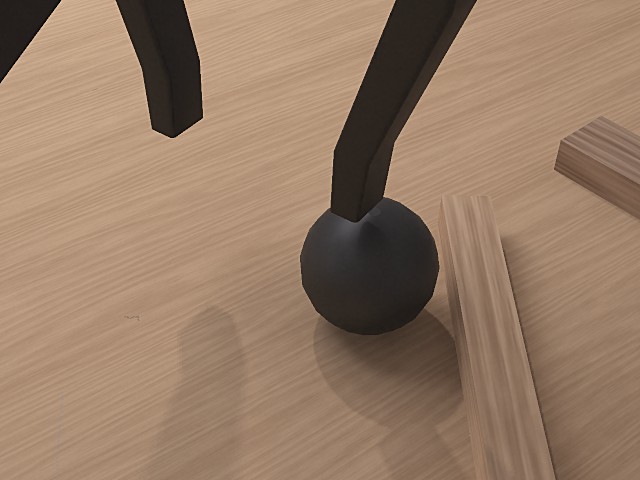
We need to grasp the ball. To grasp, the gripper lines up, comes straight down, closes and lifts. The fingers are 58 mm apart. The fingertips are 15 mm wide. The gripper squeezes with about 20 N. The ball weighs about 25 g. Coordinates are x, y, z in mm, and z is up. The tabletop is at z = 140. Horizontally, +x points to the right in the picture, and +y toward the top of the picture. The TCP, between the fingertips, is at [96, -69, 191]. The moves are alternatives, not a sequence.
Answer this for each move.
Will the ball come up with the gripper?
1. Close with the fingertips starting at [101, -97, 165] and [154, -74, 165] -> Yes
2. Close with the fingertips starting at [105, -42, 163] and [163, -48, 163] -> No
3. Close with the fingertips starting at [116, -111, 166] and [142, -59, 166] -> Yes
